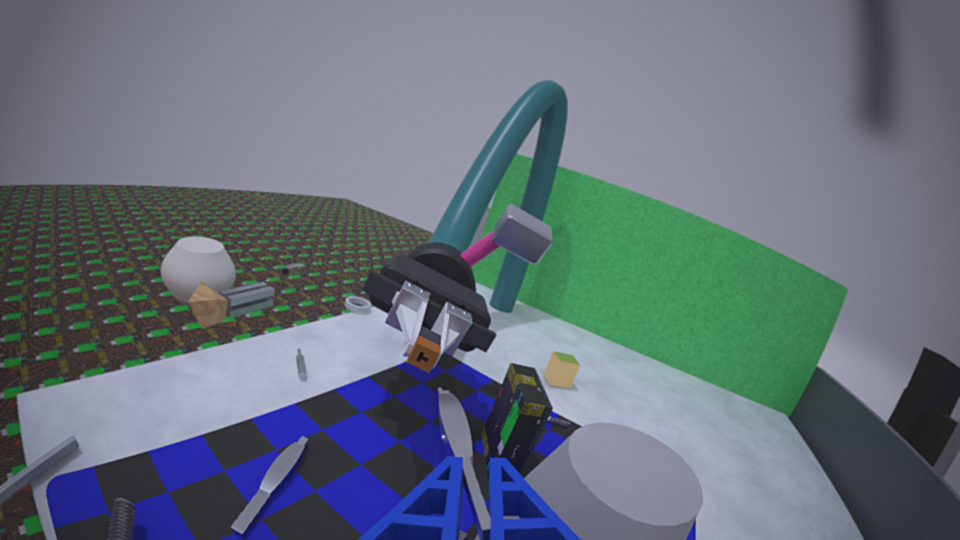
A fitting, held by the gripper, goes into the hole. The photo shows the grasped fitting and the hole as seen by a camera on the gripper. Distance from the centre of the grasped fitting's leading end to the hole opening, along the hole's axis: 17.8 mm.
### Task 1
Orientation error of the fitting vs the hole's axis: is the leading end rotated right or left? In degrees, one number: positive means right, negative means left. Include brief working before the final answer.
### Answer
Leading end at (443, 392)
50 mm back along its center line: (463, 461)
If it were straight, that would be at (441, 471)
The difference has a component of 20.4 px right
At about 3.2 px/mm, that's 20.4 / 3.2 = 6.4 mm
Its rear end leans asin(6.4 / 50) = 7° that way, so its leading end points left
So: -7

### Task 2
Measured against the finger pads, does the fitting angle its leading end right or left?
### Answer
left

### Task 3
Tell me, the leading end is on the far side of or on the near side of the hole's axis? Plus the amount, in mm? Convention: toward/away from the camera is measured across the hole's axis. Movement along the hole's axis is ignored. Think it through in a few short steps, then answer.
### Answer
Leading end at (443, 392), hole at (423, 358)
Gap along the axis ≈ 17.8 mm
Pushed straight in, it lands at (444, 373)
Its miss has a component of 12.8 px to the far side
Scale that way ≈ 1.87 px/mm
Offset = 12.8 / 1.87 = 6.8 mm
So: far side, 6.8 mm

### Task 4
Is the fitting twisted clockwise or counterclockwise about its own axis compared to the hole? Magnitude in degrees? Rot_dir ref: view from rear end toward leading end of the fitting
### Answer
counterclockwise, 28 deg

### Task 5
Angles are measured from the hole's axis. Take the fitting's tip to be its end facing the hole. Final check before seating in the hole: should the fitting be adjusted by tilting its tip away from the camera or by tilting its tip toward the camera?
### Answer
It should be adjusted by tilting its tip 5° toward the camera.

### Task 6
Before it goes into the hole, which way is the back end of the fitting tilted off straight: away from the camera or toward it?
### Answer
The back end is tilted 5° toward the camera.
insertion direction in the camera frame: [-0.08, -0.21, 0.98]
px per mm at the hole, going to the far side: 1.9
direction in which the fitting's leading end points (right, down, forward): [-0.21, -0.13, 0.97]
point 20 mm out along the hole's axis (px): (419, 378)
